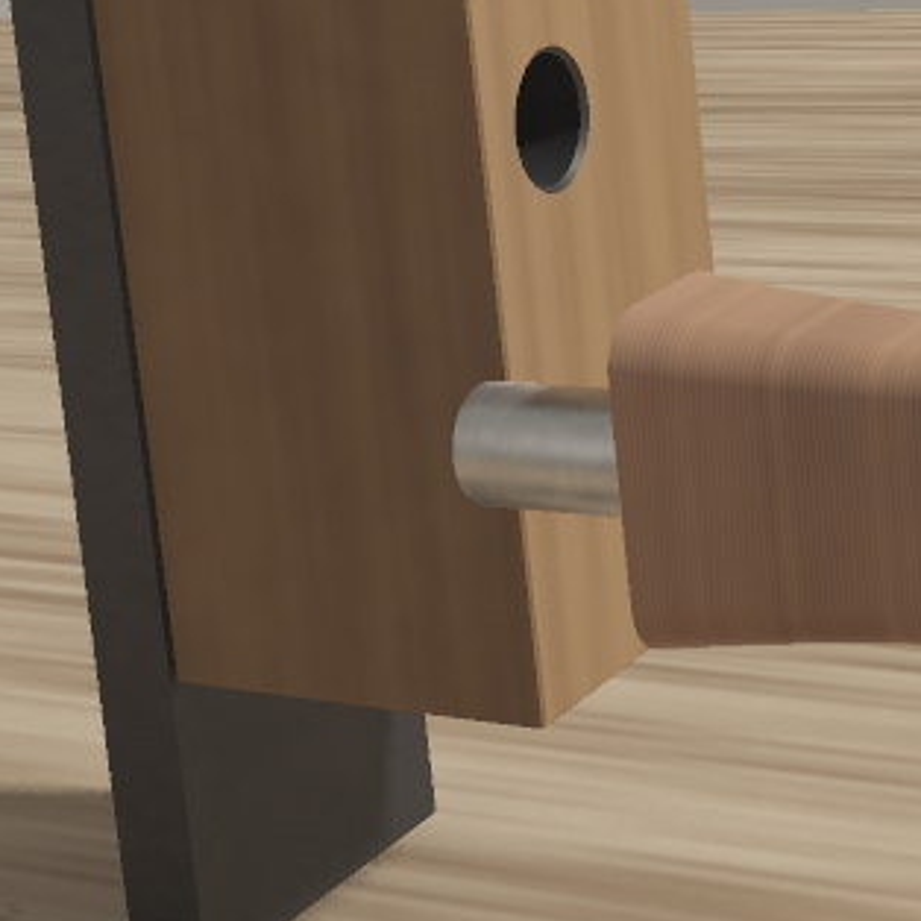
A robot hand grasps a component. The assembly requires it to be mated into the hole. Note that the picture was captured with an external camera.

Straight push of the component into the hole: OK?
No. Move the component 27.4 mm up in the image and 12.4 mm away from the camera. Then guide it straight in.
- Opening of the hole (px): (552, 119)
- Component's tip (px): (484, 442)
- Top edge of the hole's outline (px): (555, 52)
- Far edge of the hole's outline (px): (586, 123)
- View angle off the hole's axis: 60 deg
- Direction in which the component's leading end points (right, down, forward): [-0.84, 0.01, 0.54]
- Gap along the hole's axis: 2.0 mm
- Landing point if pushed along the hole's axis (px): (463, 441)
